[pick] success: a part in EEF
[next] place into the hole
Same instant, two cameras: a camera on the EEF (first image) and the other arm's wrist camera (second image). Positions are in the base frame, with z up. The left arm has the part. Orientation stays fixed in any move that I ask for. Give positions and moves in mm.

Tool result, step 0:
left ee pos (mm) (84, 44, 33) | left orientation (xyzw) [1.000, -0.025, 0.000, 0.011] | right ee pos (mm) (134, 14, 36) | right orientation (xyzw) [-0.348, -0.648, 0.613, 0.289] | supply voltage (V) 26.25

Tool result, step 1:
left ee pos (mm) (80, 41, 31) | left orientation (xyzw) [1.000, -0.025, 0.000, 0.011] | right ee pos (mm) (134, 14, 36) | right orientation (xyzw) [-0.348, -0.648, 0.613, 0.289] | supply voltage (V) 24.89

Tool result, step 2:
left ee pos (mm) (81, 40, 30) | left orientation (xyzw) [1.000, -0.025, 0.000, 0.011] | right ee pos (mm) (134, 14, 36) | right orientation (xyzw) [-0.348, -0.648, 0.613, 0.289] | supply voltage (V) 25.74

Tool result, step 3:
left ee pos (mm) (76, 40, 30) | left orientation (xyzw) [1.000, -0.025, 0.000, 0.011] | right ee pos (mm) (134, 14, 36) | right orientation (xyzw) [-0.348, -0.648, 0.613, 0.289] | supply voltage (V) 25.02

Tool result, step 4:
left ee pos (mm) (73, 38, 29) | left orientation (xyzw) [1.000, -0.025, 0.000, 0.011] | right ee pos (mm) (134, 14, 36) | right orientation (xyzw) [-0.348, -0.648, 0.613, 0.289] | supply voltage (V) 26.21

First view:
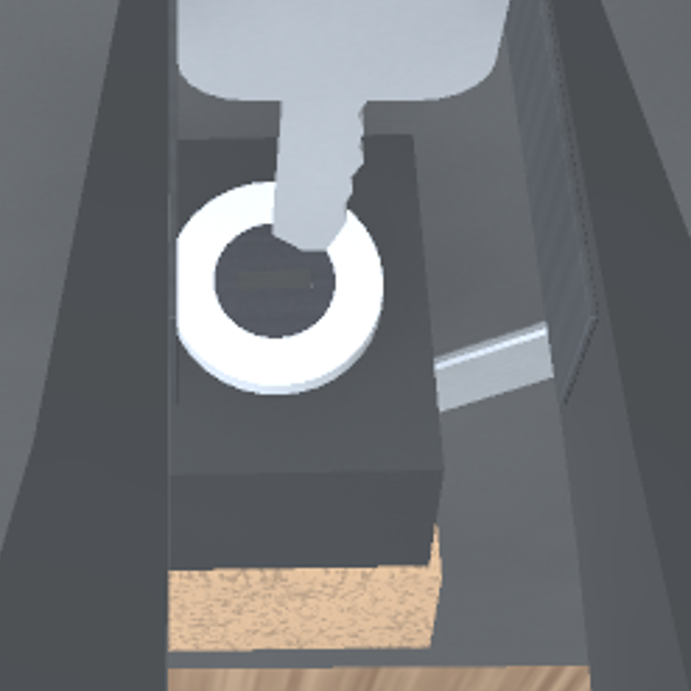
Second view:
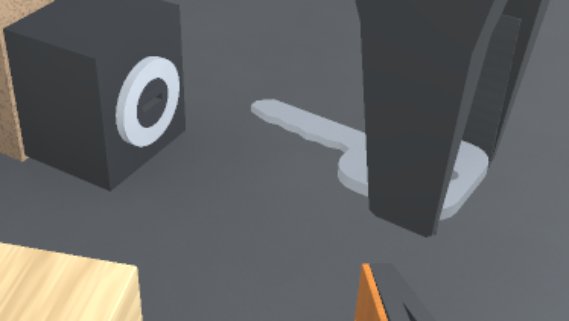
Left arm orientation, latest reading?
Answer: [1.000, -0.025, 0.000, 0.011]
